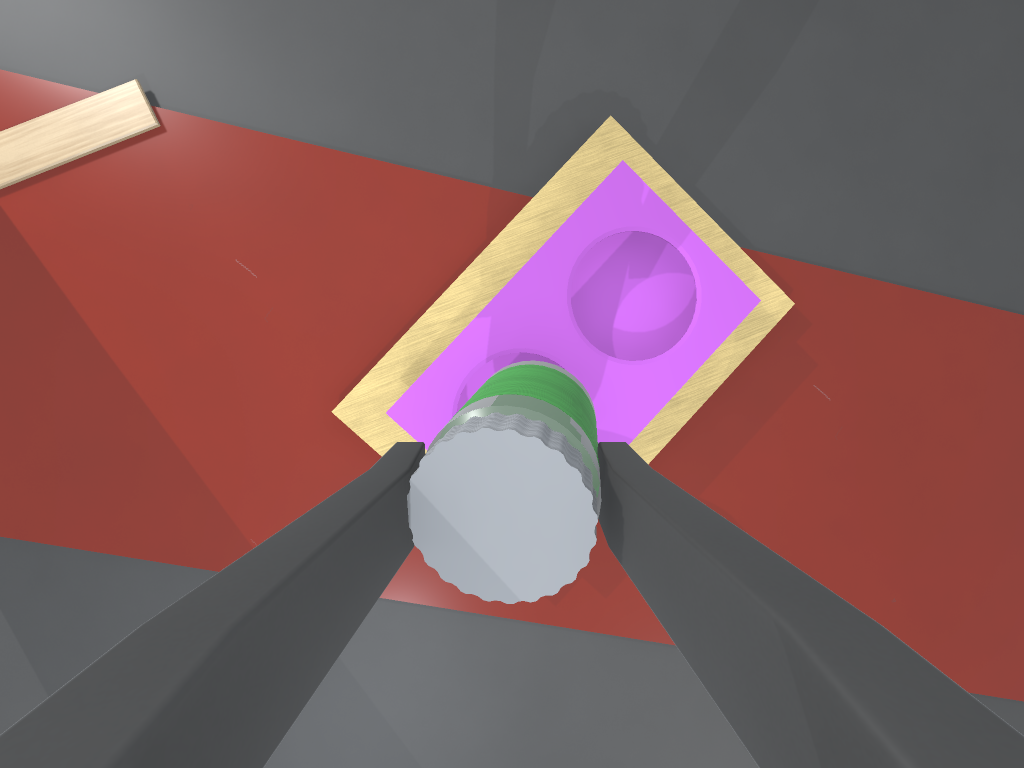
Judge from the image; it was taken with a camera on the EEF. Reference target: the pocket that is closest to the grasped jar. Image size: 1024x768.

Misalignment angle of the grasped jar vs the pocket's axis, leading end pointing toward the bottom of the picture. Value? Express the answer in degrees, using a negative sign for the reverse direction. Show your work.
Leading end at (533, 419)
50 mm back along its center line: (515, 470)
If it were straight, that would be at (553, 439)
The difference has a component of 31.7 px toward the bottom of the picture
At about 3.13 px/mm, that's 31.7 / 3.13 = 10.1 mm
Its tail end leans asin(10.1 / 50) = 12° that way, so its leading end points toward the top of the picture
Final answer: -12
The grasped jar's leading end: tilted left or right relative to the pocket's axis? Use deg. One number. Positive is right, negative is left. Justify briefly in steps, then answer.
Leading end at (533, 419)
50 mm back along its center line: (515, 470)
If it were straight, that would be at (553, 439)
The difference has a component of 36.7 px left
At about 3.13 px/mm, that's 36.7 / 3.13 = 11.7 mm
Its tail end leans asin(11.7 / 50) = 14° that way, so its leading end points right
Final answer: 14
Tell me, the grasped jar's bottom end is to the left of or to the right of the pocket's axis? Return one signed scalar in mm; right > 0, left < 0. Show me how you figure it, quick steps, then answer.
Leading end at (533, 419), pocket at (522, 418)
Gap along the axis ≈ 16.8 mm
Pushed straight in, it lands at (529, 415)
Its miss has a component of 7.4 px right
Scale that way ≈ 2.12 px/mm
Offset = 7.4 / 2.12 = 3.5 mm
Final answer: 3.5
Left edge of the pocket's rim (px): (456, 418)
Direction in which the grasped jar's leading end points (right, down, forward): [0.17, -0.24, 0.96]
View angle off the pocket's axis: 9 degrees
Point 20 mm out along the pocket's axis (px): (526, 423)
